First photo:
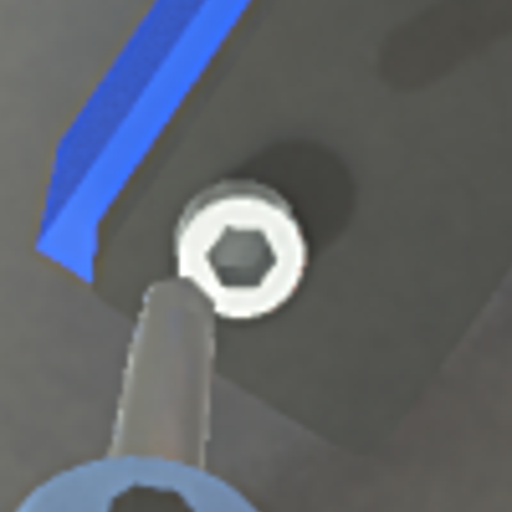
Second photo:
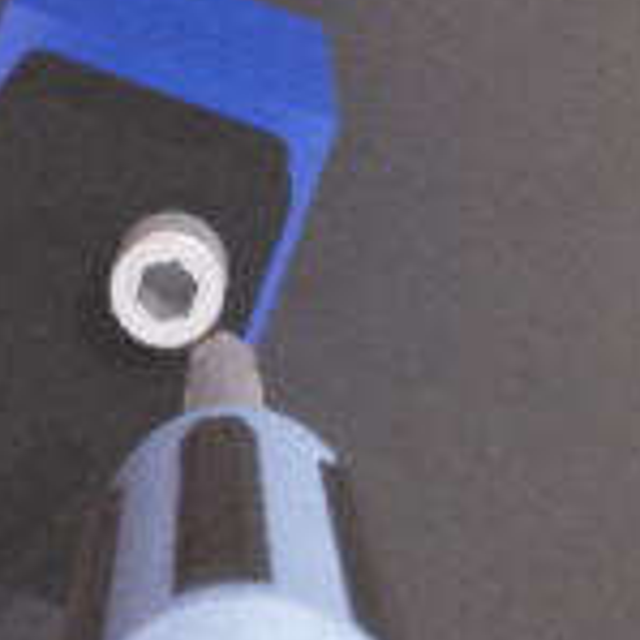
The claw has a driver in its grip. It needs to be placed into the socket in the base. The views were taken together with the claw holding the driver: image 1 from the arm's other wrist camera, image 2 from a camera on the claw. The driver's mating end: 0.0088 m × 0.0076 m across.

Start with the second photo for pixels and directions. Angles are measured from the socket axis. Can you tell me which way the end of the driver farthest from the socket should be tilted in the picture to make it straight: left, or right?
Left
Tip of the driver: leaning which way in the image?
Left
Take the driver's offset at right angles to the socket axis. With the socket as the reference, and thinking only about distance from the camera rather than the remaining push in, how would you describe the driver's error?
Closer to the camera than the target
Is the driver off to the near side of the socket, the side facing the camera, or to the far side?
near
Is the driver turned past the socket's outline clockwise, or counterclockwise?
counterclockwise
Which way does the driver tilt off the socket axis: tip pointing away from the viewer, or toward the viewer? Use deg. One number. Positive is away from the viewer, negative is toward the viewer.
8
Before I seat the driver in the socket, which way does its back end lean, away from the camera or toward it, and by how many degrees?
Toward the camera, by 8 degrees.
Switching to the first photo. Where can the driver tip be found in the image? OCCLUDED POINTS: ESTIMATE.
(178, 307)
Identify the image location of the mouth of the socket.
(241, 258)
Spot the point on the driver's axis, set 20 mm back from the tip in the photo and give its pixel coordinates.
(167, 384)
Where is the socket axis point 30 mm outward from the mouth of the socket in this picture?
(257, 327)
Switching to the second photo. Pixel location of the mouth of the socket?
(166, 291)
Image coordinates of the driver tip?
(222, 365)
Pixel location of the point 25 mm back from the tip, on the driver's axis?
(225, 428)
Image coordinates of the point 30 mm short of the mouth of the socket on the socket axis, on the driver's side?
(149, 381)
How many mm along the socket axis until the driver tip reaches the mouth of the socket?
27.0 mm
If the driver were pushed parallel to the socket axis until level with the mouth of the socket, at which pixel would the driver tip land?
(229, 286)
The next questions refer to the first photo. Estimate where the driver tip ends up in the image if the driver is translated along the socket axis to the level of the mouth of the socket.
(173, 247)
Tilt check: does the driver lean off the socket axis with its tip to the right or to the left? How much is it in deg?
right, 4°
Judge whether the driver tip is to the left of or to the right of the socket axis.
left
